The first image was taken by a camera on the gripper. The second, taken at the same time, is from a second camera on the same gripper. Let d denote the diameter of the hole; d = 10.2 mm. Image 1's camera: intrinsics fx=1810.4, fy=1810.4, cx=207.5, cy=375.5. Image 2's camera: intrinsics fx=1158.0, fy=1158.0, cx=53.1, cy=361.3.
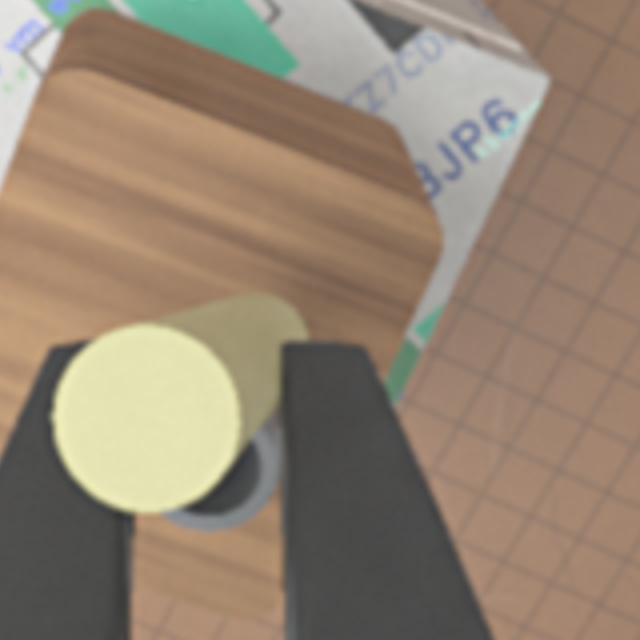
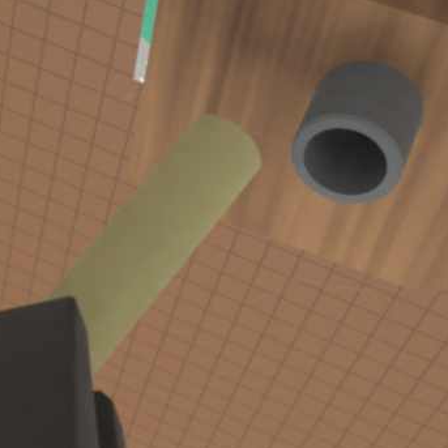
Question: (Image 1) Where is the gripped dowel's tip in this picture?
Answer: [255, 346]
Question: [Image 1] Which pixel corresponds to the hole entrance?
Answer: [208, 468]
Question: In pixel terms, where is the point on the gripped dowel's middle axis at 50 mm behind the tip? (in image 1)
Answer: [191, 389]
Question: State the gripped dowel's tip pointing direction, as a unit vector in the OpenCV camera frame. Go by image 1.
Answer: [0.11, -0.07, 0.99]
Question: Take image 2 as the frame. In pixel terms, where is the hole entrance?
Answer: [344, 162]
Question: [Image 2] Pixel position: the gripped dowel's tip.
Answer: [226, 145]
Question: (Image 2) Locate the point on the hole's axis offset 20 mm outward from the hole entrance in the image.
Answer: [297, 276]
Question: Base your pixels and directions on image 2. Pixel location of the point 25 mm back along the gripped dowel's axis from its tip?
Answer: [106, 291]
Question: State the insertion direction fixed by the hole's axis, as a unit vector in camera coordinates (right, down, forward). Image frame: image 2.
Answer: [0.40, -0.73, 0.56]
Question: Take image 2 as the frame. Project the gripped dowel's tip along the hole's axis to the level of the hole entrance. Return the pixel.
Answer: [233, 131]
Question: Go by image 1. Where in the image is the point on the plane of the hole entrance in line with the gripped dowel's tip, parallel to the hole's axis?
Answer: [254, 336]
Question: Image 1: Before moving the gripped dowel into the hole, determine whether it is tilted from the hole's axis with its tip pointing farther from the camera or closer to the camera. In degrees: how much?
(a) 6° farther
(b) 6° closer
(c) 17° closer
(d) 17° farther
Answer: d
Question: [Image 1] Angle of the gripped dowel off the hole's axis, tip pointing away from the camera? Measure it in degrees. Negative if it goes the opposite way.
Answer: 17
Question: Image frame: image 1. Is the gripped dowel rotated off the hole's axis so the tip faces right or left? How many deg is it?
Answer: Right, 6°
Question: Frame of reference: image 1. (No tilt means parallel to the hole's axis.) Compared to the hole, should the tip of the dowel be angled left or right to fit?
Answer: Left.
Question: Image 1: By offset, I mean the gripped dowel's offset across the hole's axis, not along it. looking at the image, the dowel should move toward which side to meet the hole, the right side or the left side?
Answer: the left side
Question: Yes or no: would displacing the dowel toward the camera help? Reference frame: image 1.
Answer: No
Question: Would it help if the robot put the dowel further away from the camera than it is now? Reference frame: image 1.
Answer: Yes
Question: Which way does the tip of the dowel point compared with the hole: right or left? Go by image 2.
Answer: Right
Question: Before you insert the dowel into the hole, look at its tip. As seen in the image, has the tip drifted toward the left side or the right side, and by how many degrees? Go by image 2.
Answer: The right side, 12 degrees
